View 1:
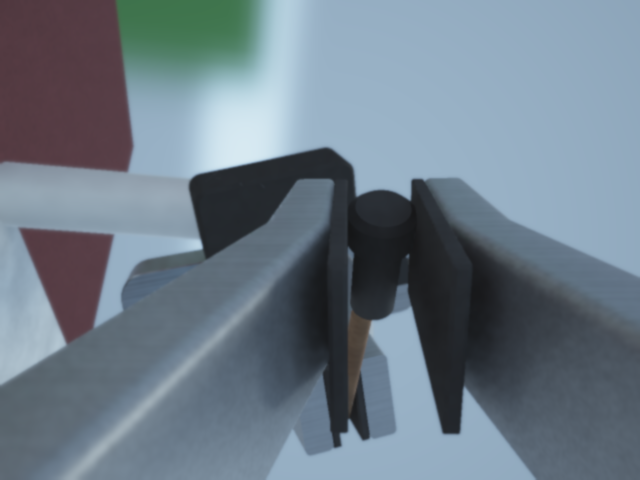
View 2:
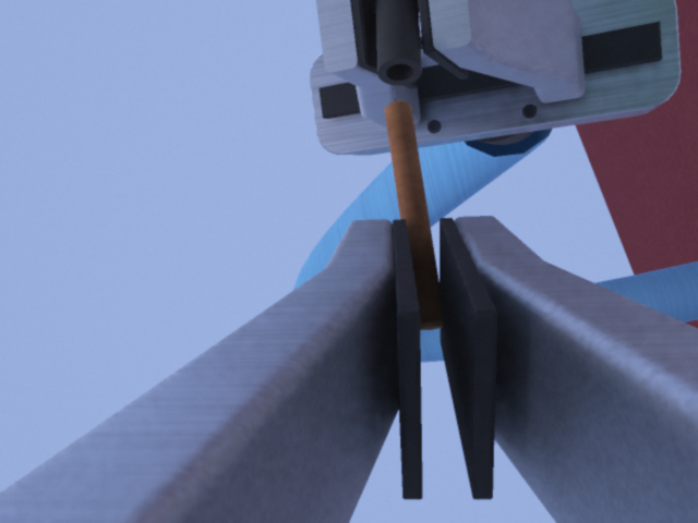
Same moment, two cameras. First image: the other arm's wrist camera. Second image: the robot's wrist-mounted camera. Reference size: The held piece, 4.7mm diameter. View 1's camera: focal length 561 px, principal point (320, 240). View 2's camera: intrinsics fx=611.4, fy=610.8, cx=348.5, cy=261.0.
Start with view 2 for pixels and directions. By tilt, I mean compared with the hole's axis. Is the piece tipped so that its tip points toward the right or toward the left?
Its tip points toward the left.
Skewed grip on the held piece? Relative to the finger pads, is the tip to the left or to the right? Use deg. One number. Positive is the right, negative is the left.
-6
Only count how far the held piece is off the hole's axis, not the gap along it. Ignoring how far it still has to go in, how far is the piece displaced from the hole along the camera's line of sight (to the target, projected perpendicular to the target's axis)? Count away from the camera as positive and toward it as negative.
-6 mm
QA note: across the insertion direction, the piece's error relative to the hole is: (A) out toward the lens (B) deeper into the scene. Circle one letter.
A
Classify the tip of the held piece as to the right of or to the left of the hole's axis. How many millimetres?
1 mm left
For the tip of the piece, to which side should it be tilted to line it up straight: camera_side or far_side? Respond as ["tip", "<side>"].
["tip", "far_side"]
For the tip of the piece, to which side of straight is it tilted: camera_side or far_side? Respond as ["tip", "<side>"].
["tip", "camera_side"]
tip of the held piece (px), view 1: (362, 312)
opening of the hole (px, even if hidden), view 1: (372, 302)
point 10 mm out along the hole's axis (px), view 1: (368, 333)
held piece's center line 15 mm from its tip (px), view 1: (352, 357)
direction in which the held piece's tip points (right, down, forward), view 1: [0.09, -0.76, -0.65]
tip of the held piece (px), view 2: (397, 105)
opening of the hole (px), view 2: (399, 72)
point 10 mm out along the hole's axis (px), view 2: (401, 118)
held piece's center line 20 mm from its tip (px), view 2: (413, 213)
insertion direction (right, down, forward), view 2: [-0.01, -0.95, 0.32]
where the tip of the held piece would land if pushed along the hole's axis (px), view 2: (395, 51)
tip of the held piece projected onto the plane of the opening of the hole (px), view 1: (365, 277)
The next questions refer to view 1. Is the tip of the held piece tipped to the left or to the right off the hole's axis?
right
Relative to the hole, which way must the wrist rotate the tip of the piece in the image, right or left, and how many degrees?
Left, 4 degrees
